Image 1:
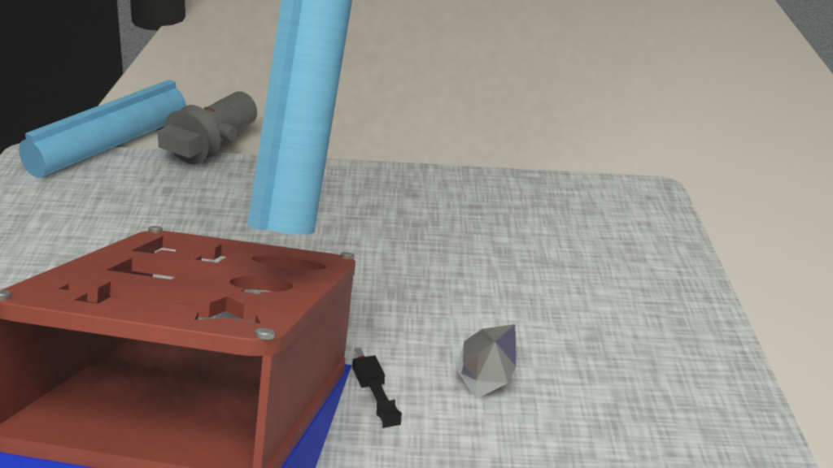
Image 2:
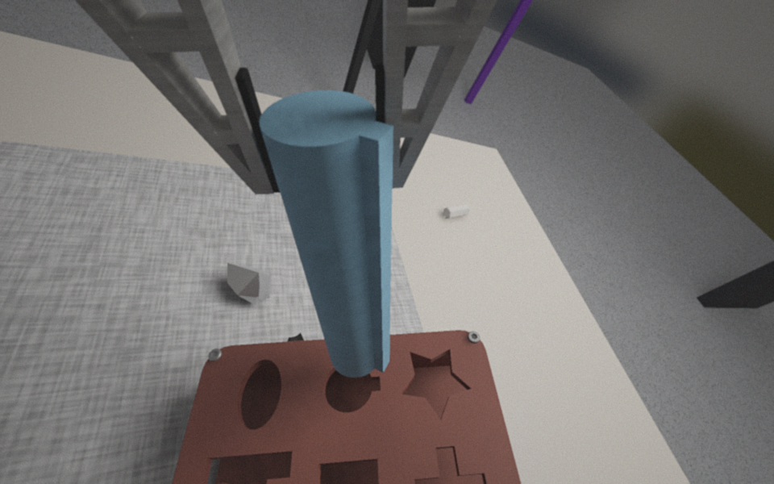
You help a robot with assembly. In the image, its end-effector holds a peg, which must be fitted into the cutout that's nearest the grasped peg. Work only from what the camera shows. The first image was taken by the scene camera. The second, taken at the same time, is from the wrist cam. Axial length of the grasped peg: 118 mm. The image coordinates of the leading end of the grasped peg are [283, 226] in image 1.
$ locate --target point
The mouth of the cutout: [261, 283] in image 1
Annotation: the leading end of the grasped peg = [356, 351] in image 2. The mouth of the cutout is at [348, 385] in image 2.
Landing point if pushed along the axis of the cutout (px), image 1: [277, 289]
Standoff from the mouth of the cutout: 25.6 mm
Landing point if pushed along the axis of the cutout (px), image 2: [359, 368]
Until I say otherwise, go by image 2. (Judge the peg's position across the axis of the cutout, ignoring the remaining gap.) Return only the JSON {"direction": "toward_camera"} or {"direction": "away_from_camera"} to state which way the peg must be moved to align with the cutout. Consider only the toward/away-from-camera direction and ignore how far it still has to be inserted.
{"direction": "toward_camera"}
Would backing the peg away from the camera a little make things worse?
Yes
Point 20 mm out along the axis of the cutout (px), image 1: [265, 235]
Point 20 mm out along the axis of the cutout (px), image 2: [344, 373]
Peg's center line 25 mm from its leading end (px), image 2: [351, 325]
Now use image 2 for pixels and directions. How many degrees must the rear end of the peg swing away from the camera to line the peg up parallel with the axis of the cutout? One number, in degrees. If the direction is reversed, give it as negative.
-4
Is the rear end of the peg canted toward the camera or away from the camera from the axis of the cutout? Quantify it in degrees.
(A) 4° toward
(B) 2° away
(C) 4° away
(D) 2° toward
C
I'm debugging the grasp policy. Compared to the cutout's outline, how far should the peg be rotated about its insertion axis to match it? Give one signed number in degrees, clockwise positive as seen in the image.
-31°
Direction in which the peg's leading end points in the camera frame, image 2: [0.00, 0.67, 0.74]
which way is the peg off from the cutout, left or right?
right
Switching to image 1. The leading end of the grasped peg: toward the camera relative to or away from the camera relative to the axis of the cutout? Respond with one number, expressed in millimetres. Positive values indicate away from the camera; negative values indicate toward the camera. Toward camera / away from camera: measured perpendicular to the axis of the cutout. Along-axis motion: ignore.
-7.6
